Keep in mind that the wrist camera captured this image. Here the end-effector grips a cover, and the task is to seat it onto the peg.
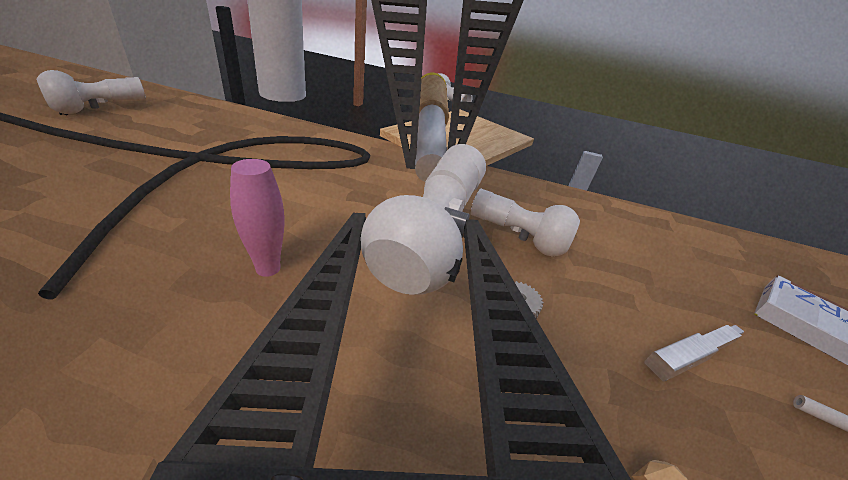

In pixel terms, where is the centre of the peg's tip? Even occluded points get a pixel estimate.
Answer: [431, 169]

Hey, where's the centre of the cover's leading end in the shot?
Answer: [464, 164]

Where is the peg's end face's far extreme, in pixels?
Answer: [432, 183]

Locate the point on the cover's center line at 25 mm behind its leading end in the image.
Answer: [445, 194]

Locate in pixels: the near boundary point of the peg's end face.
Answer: [430, 154]

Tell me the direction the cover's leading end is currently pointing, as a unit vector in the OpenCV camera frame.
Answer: [0.40, -0.62, 0.68]

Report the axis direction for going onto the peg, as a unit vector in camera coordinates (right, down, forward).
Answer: [0.03, -0.66, 0.75]

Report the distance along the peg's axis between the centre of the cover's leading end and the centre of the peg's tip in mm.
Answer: 6 mm

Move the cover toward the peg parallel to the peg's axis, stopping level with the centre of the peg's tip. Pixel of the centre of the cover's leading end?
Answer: [463, 157]

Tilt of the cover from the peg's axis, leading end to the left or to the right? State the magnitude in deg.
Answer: 22° right

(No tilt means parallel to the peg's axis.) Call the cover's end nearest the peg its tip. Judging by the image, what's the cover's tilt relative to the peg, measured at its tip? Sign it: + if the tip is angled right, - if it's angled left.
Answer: 22°

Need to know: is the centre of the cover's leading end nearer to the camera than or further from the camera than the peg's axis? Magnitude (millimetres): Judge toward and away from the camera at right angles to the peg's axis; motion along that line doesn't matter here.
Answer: 5 mm nearer
